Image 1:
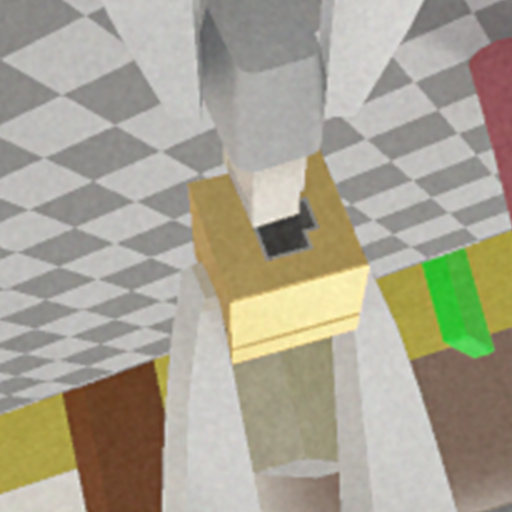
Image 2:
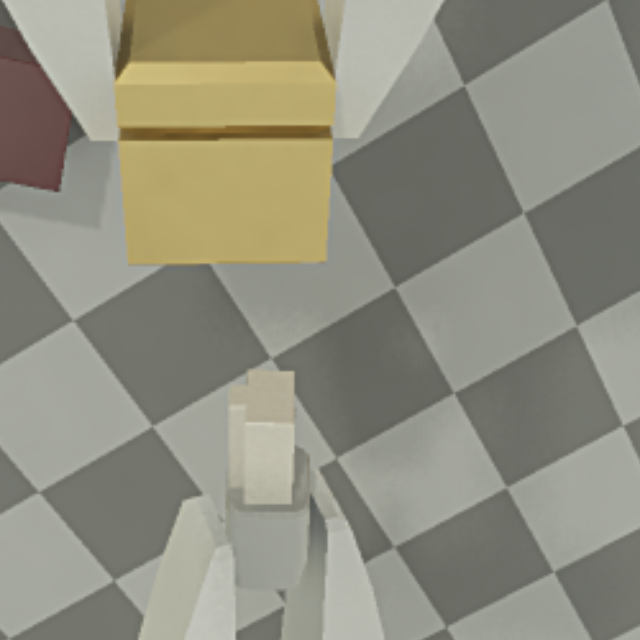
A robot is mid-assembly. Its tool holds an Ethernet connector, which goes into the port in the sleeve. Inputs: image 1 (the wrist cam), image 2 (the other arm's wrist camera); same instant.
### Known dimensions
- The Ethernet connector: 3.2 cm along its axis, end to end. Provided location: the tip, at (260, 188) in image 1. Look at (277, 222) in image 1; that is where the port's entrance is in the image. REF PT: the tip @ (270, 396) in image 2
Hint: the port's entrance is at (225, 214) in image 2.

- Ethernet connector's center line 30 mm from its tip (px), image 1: (262, 37)
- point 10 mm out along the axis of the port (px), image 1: (278, 186)
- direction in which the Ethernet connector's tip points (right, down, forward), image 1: [-0.03, 0.41, 0.91]
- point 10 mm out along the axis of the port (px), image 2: (225, 280)
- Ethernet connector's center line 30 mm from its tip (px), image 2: (266, 548)
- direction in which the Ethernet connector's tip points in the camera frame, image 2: [0.01, -0.75, -0.66]
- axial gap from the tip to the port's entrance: 23 mm
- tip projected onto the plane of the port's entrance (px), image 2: (273, 247)
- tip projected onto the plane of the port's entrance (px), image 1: (259, 272)
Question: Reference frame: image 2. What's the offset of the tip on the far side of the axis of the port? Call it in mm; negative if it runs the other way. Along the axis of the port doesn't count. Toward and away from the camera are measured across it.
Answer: -8
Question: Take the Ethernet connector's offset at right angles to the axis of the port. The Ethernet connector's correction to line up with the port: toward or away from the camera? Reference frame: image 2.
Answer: Away
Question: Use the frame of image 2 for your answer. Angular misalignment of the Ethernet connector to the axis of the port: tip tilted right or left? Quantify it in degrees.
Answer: 0°
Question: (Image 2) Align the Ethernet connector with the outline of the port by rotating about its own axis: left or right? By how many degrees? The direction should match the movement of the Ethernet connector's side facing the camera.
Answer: right, 3°
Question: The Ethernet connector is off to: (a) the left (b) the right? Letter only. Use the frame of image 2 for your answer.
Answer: b
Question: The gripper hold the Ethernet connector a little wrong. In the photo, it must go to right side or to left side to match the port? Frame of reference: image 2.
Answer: Left side
